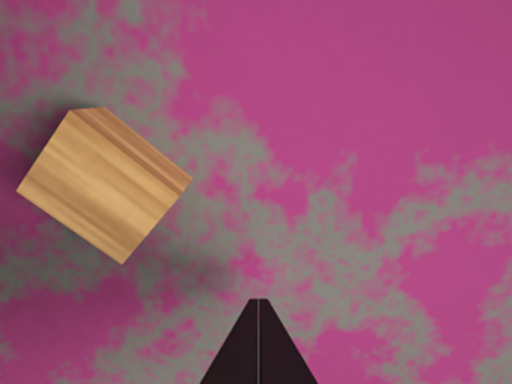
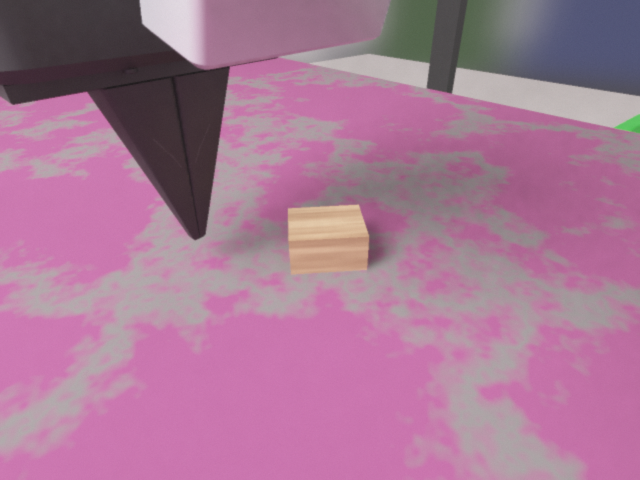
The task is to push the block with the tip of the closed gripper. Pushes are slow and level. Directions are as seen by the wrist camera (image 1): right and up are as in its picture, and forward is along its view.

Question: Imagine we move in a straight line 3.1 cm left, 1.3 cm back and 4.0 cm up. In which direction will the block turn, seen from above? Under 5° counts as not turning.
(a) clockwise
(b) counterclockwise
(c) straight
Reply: b
